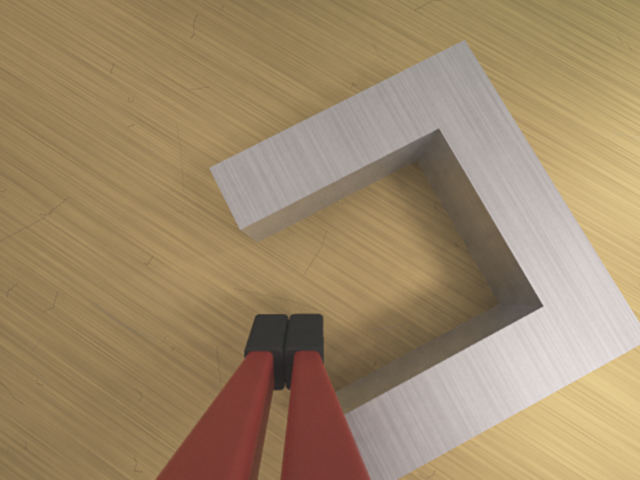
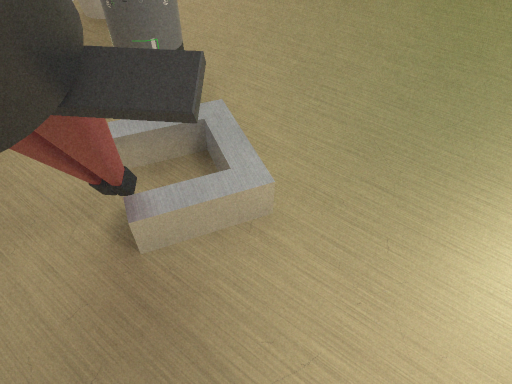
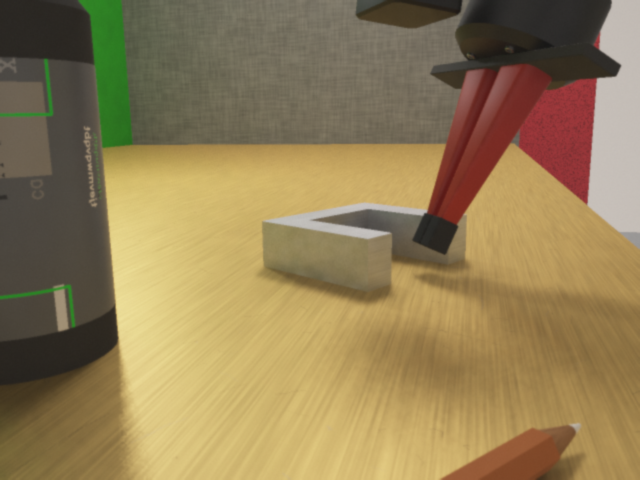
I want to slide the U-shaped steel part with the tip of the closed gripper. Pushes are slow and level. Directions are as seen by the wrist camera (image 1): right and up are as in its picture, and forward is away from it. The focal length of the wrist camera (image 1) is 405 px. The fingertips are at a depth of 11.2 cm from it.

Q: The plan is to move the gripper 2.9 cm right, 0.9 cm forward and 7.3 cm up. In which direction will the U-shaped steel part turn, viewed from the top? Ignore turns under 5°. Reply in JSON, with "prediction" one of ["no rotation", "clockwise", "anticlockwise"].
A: {"prediction": "clockwise"}
